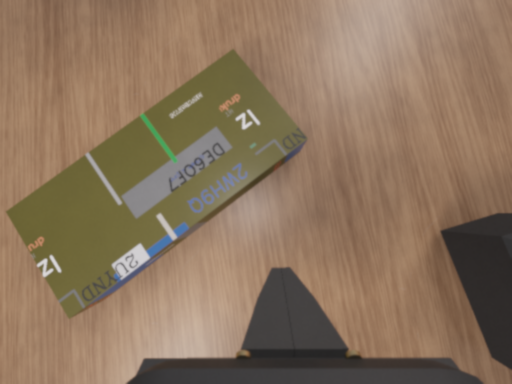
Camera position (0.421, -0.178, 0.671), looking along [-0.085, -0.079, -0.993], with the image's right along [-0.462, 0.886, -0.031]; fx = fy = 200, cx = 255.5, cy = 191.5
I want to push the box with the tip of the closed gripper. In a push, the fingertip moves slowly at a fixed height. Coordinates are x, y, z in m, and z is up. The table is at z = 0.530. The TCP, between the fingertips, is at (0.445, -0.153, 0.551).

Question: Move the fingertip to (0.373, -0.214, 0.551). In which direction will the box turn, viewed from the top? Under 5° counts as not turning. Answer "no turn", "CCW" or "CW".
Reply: CCW
